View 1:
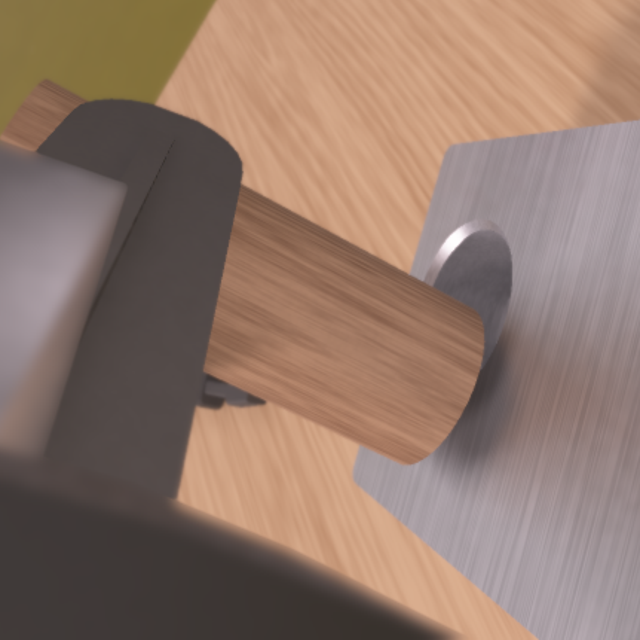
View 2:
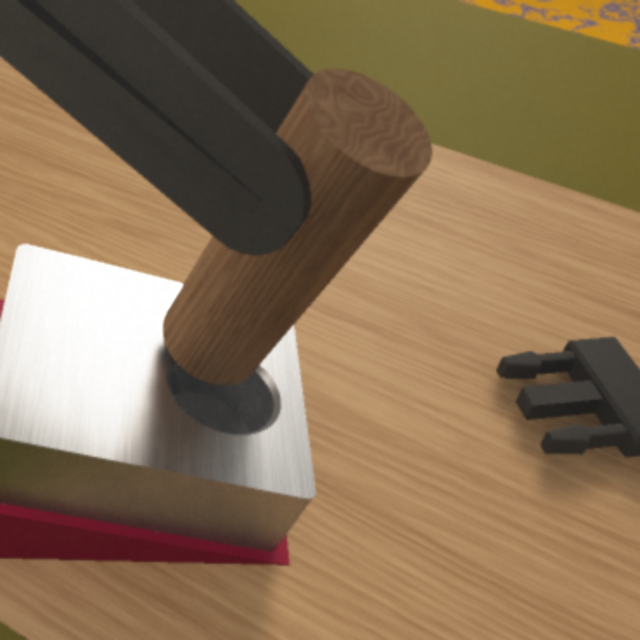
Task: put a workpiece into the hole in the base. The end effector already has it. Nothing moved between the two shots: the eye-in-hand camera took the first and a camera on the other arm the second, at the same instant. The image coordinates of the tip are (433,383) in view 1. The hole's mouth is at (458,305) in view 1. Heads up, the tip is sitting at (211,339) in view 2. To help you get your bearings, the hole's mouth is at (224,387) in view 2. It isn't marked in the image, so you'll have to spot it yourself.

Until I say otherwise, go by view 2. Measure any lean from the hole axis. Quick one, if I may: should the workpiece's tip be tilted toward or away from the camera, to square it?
Toward
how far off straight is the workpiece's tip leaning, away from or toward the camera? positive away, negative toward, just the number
+8°
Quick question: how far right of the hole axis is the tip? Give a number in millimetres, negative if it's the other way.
-7.7
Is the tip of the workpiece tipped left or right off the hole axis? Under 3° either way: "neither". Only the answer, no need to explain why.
Left
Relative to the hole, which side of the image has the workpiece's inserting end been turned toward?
Left
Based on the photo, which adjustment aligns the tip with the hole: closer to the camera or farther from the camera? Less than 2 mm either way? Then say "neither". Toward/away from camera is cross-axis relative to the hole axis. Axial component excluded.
Closer
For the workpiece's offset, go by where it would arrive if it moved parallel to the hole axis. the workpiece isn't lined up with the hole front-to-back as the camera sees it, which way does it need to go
forward, toward the camera
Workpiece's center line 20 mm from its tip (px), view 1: (319,326)
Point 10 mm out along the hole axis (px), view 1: (403,288)
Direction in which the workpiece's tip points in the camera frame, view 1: [0.85, 0.47, 0.25]
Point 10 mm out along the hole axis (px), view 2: (239,358)
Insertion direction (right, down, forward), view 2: [-0.31, 0.64, 0.70]
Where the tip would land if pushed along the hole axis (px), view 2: (208,347)
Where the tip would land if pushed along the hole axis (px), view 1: (447,387)
